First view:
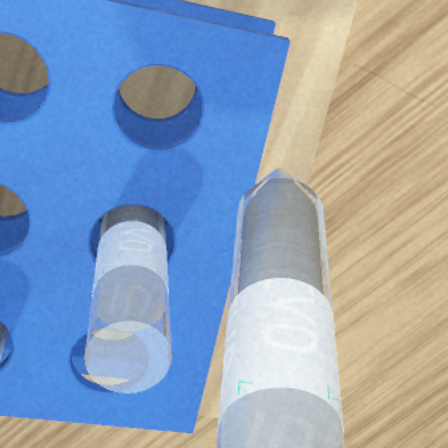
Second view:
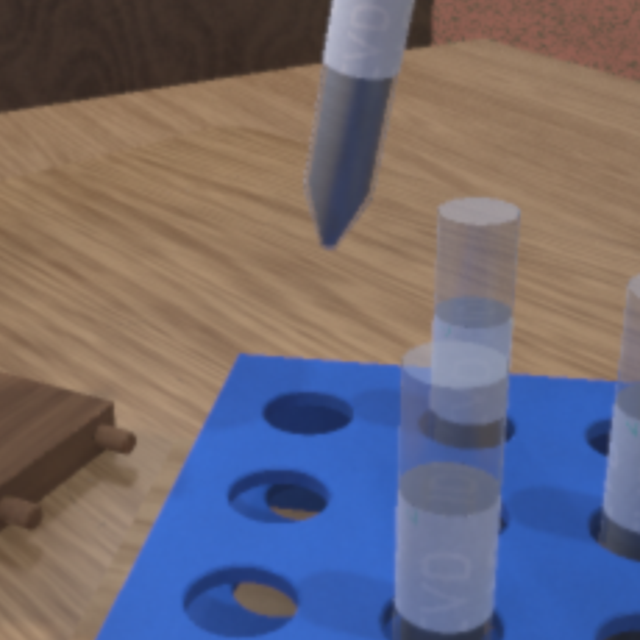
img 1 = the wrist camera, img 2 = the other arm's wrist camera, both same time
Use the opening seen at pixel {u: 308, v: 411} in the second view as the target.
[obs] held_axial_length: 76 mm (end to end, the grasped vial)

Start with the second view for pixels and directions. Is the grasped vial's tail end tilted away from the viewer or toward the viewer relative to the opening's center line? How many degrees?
Toward, 8°
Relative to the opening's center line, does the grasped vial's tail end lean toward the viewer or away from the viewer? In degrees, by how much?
Toward, 8°
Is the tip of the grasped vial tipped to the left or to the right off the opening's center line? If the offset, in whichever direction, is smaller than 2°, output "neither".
Left
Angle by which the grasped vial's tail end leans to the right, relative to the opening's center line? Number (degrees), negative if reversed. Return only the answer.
9
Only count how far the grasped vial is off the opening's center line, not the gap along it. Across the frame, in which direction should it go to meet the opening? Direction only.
left
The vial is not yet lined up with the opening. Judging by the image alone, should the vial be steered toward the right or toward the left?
Toward the left
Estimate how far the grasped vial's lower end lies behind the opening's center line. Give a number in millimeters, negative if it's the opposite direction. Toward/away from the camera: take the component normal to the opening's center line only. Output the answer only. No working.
21
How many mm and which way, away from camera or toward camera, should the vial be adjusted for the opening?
21 mm toward the camera.
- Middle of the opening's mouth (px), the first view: (158, 109)
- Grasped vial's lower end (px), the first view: (280, 176)
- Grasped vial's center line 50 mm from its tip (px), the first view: (280, 385)
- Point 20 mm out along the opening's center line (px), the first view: (160, 141)
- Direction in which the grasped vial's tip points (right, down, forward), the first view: [0.00, -0.52, 0.85]
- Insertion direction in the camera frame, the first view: [-0.16, -0.39, 0.91]
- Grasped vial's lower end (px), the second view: (328, 245)
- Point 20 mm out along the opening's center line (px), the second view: (308, 316)
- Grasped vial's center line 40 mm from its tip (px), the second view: (363, 53)
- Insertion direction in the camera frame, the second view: [0.04, 0.91, 0.42]
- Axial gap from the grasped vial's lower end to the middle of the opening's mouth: 26 mm
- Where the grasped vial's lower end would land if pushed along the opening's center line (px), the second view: (327, 363)
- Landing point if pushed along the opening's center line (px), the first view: (260, 130)
